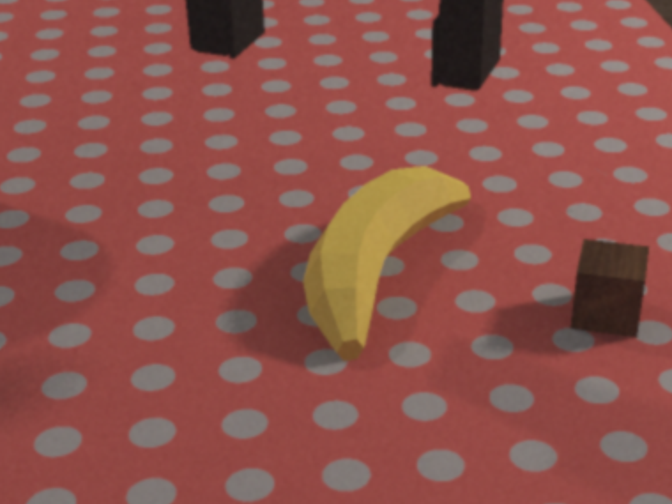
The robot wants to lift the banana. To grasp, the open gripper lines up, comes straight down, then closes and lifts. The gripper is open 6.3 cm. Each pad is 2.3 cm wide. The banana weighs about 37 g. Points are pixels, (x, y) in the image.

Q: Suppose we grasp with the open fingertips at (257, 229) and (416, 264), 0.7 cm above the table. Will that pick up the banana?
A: Yes
